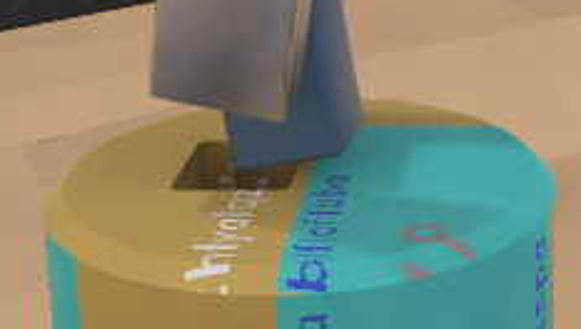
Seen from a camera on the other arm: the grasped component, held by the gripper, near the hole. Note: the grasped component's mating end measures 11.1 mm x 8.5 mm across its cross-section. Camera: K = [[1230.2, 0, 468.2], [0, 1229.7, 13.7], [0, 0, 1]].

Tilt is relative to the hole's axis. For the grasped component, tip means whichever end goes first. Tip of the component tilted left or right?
Right
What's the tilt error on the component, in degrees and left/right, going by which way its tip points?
9° right
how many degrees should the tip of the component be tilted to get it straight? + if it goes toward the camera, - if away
-8°
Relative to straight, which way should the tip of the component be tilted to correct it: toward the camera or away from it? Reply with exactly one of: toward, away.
away
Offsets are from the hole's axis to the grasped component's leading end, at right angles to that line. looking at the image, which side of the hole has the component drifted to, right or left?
right
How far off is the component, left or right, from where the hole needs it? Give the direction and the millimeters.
4.8 mm right
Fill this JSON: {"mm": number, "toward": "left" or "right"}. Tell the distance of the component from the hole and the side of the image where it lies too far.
{"mm": 4.8, "toward": "right"}
